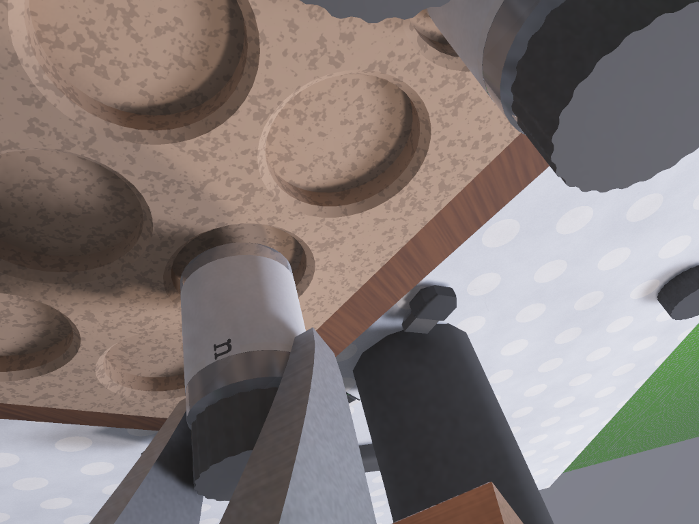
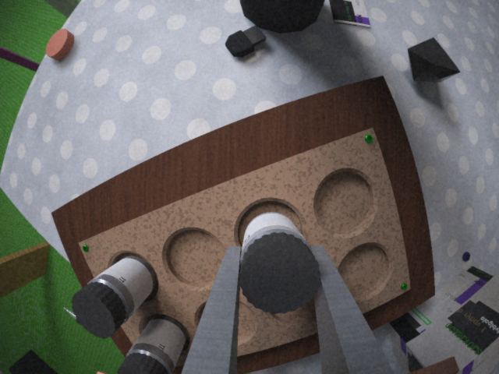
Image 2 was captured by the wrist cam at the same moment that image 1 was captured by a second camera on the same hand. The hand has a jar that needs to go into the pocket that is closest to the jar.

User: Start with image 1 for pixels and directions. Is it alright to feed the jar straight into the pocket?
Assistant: Yes. It's lined up and straight, so push it straight in.
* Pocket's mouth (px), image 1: (242, 277)
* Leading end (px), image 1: (236, 275)
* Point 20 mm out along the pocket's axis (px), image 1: (251, 338)
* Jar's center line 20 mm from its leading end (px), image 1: (245, 336)
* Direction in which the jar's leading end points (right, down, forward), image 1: [-0.24, -0.74, 0.63]
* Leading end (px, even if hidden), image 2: (270, 237)
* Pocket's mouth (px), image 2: (270, 234)
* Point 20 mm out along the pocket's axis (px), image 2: (272, 244)
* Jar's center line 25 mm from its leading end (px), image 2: (274, 252)
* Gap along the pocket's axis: 0.000 m
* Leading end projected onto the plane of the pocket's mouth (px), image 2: (270, 237)
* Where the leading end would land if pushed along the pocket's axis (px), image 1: (236, 274)
